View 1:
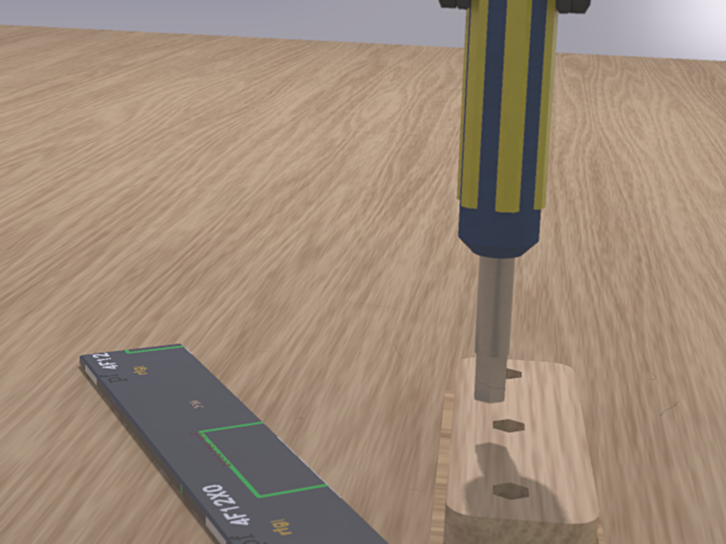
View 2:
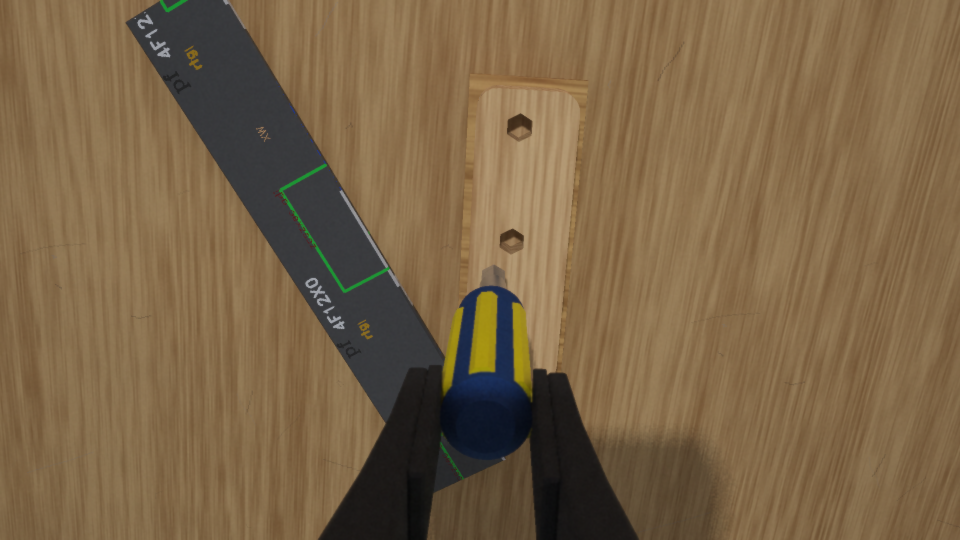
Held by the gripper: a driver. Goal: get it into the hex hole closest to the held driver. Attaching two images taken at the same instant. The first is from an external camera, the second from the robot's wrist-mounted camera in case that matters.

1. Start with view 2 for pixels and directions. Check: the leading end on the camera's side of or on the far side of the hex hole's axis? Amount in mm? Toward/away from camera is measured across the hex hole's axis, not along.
far side, 7 mm
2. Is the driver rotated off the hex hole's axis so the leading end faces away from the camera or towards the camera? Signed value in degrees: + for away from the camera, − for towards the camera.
1
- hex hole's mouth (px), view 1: [508, 425]
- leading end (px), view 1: [489, 398]
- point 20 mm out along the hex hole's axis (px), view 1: [515, 335]
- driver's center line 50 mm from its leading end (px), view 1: [503, 155]
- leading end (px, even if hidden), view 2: [493, 276]
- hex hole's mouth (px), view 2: [511, 241]
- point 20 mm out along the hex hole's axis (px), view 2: [512, 262]
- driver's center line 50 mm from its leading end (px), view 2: [489, 344]
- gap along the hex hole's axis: 9 mm
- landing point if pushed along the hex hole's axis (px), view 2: [493, 266]
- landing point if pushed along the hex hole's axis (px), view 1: [486, 438]
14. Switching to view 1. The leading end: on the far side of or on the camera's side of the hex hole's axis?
camera's side
